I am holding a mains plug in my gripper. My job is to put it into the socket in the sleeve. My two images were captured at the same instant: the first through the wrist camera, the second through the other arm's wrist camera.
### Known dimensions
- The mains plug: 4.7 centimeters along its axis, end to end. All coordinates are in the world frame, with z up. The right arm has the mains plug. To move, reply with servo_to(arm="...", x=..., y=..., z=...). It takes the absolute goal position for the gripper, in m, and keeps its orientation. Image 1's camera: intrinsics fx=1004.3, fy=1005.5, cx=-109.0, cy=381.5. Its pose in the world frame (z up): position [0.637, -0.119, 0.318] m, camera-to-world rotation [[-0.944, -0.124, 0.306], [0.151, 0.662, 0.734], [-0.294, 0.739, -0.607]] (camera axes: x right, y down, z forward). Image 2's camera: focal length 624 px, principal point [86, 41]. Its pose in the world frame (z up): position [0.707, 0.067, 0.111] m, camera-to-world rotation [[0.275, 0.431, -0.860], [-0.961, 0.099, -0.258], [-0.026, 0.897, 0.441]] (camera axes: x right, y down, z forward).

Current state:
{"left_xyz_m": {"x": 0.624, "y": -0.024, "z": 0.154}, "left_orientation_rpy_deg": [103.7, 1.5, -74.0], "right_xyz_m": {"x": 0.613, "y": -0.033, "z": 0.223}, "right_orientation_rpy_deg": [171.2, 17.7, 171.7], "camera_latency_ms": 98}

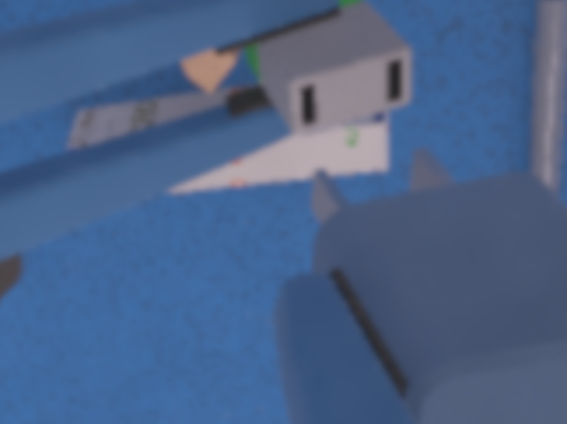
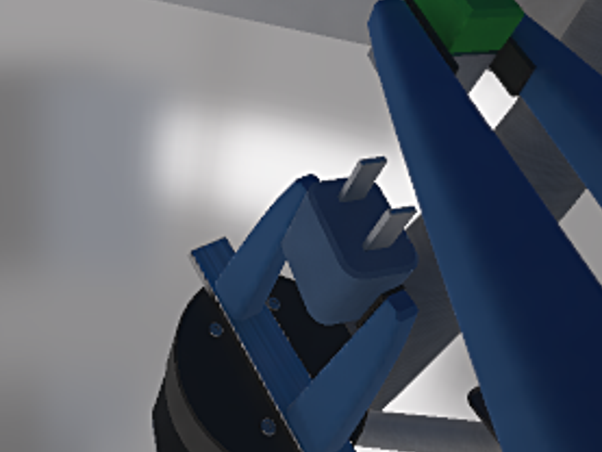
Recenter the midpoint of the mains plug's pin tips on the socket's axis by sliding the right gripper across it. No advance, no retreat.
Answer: servo_to(arm="right", x=0.606, y=-0.031, z=0.221)
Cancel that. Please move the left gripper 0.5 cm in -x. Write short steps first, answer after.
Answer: Now at {"x": 0.624, "y": -0.024, "z": 0.154}
Move by {"x": -0.005, "y": 0.000, "z": 0.000}
x: 0.624 - 0.005 = 0.619
y: -0.024 + 0.000 = -0.024
z: 0.154 + 0.000 = 0.154
Answer: servo_to(arm="left", x=0.619, y=-0.024, z=0.154)
